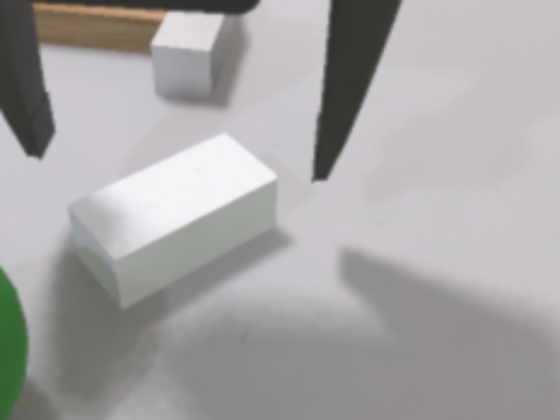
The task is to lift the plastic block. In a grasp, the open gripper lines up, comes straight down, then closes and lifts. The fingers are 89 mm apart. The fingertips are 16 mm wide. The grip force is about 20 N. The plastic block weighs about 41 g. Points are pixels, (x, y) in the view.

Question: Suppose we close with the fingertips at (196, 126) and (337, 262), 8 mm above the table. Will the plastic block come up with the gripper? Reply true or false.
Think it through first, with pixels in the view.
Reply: Way in: clear.
The fingers overlap it by 16 mm from their tips.
Width at the pads: 30 mm
Once gripped, the pads press on it head-on.
Weight: about 41 g
Center of mass: (176, 215), 31 mm horizontally from the middle of where it's gripped
The pads can hold that.
Answer: true
